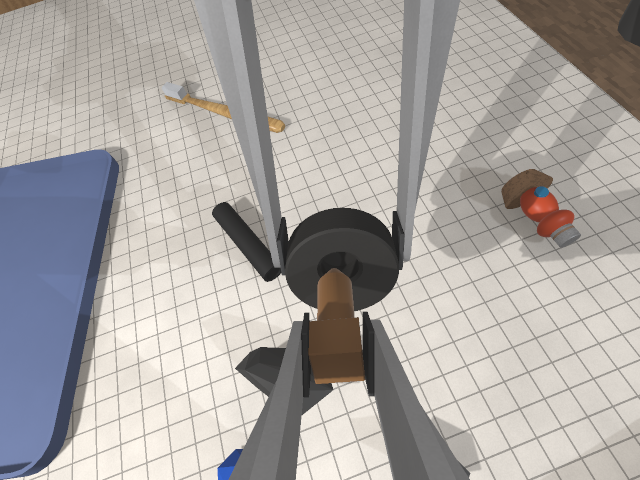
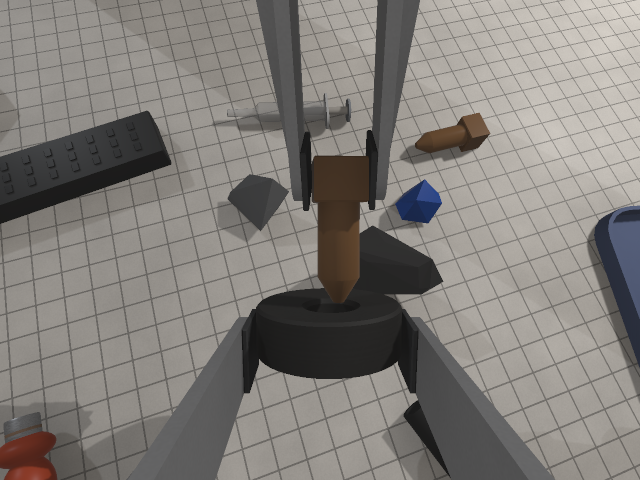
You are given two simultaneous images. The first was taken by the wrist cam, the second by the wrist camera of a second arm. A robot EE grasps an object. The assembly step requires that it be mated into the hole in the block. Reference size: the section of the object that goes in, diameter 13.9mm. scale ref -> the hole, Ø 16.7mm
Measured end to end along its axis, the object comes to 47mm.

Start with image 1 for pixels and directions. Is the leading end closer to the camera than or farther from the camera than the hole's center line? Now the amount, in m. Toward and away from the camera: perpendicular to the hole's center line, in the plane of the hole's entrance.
0.0001 m farther
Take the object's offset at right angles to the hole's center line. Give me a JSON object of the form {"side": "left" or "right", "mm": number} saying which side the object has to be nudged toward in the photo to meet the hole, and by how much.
{"side": "right", "mm": 2.5}
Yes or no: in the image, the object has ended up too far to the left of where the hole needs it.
Yes
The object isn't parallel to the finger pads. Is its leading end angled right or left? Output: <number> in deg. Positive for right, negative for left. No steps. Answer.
0
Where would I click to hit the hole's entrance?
(340, 269)
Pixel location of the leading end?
(334, 271)
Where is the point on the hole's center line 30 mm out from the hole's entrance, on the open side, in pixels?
(343, 324)
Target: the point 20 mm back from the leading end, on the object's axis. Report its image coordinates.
(335, 306)
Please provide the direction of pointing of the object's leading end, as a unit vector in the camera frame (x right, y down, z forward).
[0.01, -0.61, 0.80]
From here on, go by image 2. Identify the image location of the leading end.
(338, 301)
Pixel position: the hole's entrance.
(330, 305)
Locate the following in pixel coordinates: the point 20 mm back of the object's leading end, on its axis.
(338, 242)
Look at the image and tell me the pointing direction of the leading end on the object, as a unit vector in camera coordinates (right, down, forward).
[0.00, 1.00, 0.08]
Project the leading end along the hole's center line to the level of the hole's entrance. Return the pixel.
(338, 304)
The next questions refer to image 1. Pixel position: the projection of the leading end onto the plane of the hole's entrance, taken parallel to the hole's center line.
(334, 269)
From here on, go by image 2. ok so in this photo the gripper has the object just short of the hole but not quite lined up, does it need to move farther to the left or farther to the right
farther to the left
